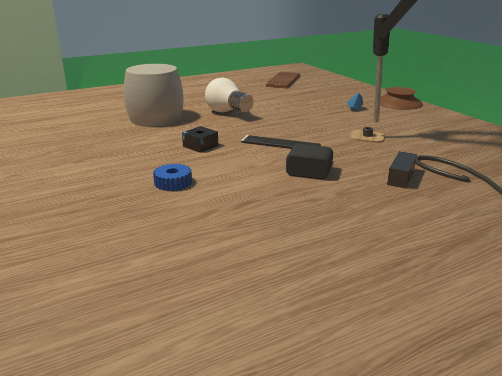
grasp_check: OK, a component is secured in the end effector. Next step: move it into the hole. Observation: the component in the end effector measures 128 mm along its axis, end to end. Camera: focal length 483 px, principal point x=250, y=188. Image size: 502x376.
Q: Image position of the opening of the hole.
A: x=368, y=128
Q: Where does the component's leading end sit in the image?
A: x=376, y=121
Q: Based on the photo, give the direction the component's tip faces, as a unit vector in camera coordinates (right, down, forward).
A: [0.05, 0.90, 0.42]
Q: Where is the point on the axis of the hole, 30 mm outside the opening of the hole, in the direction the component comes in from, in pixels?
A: x=371, y=105
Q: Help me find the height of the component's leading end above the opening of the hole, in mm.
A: 9 mm
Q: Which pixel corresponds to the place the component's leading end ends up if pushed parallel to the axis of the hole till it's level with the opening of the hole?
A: x=375, y=129
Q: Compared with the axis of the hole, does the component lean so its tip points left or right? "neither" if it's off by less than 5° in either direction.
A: neither
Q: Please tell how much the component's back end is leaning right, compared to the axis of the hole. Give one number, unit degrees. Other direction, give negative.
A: -3
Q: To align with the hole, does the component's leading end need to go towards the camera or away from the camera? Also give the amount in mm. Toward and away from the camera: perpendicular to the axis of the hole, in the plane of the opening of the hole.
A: Can't tell exactly from this view: somewhere between 12 mm towards and 5 mm away. I'd look again from closer, or from another side.
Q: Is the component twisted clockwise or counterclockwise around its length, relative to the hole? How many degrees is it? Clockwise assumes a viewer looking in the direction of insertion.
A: Hard to tell from this view: probably between 20° clockwise and 63° counterclockwise. A closer look or another angle would help.
